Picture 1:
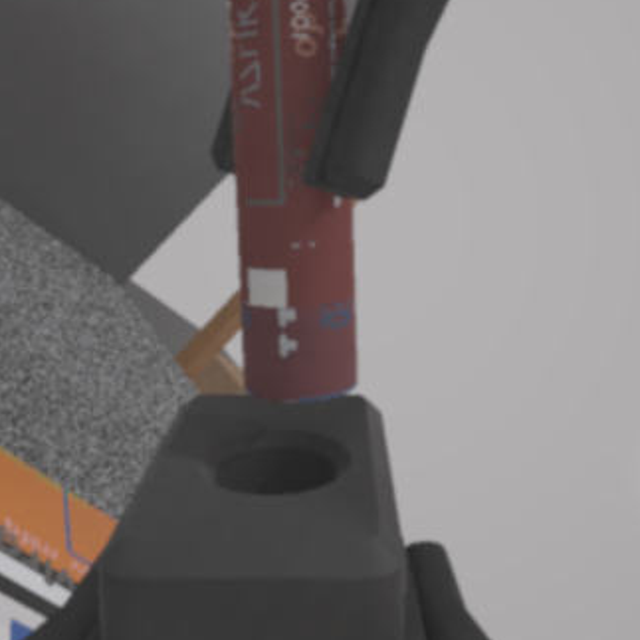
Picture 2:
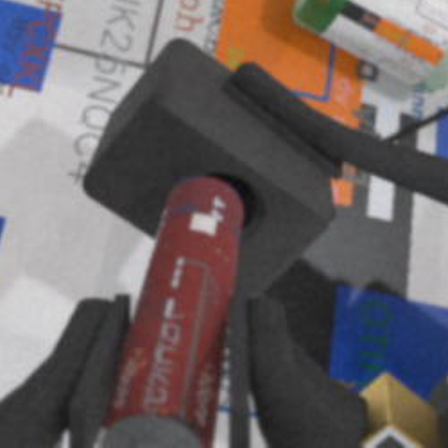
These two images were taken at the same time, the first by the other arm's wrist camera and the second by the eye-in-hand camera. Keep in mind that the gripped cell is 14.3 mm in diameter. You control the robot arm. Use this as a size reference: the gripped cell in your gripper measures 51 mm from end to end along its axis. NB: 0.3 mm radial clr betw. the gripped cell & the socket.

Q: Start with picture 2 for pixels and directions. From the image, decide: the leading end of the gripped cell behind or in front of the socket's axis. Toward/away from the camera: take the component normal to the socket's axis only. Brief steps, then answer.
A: Picture 2: tip at (204, 208), socket at (219, 209)
Picture 1: tip at (301, 386), socket at (275, 459)
Let g be the gap along the axis, d the offset away from picture 2's camera, and s the offset to the right in picture 2
s ≈ -2.9 mm
In picture 2 it looks 0.0 mm out along the axis: 0.58 g + 0.81 d + 0.01 s = 0.0
In picture 1 it looks 8.6 mm out along the axis: 0.91 g - 0.19 d - 0.36 s = 8.6
Solving: g = 7.2 mm, d = -5.1 mm
Final answer: in front
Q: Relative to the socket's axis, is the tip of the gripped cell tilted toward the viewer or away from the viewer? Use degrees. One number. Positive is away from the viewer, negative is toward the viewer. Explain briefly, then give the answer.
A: If it were straight, the gripped cell would be seen about 36° from end-on
It's seen about 36° from end-on
Its rear end leans 36 - 36 = 0°
Final answer: 0
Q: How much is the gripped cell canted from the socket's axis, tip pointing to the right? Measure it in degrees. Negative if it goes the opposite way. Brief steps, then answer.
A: Tip at (204, 208)
30 mm back along its center line: (179, 329)
If it were straight, that would be at (188, 330)
The difference has a component of 9.4 px to the left
At about 6.8 px/mm, that's 9.4 / 6.8 = 1.4 mm
Its rear end leans asin(1.4 / 30) = 3° that way, so its tip points to the right
Final answer: 3
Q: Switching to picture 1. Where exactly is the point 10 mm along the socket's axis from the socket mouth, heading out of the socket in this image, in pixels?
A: (274, 378)
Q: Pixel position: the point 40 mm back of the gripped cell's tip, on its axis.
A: (290, 62)
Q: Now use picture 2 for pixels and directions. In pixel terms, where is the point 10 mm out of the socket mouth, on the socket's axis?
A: (216, 241)
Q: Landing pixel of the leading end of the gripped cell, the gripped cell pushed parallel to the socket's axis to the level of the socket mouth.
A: (207, 186)
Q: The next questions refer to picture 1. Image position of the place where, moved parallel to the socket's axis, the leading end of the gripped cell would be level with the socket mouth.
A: (301, 441)
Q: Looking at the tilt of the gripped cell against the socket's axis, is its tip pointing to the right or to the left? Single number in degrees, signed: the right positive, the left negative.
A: 2
